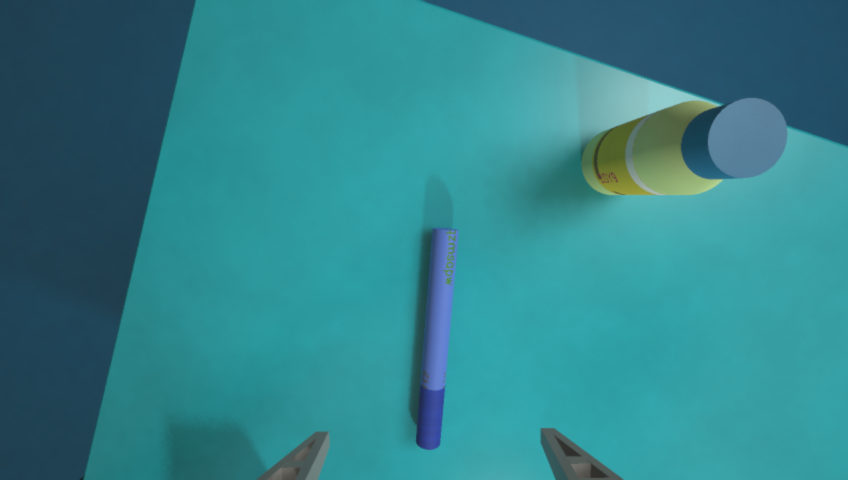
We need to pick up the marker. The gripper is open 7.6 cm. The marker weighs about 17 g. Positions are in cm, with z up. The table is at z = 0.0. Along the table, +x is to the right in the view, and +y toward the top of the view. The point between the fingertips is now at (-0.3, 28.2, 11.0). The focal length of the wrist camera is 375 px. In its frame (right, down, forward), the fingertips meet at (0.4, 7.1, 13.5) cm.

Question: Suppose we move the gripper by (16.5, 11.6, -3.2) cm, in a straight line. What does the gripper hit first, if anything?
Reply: The bottle

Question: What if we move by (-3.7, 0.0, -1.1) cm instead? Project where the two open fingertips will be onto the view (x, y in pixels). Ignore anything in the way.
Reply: (242, 419) and (436, 416)

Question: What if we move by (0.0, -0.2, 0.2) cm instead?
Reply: (327, 446) and (542, 443)

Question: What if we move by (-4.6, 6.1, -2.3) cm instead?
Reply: (225, 260) and (413, 255)

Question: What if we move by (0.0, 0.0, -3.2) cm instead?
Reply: (348, 392) and (519, 389)

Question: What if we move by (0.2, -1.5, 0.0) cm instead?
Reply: (336, 475) and (544, 473)

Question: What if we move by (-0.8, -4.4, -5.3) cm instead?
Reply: (343, 449) and (491, 447)

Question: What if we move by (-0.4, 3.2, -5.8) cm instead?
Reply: (349, 305) and (500, 302)

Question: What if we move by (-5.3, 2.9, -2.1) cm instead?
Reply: (211, 337) and (397, 334)
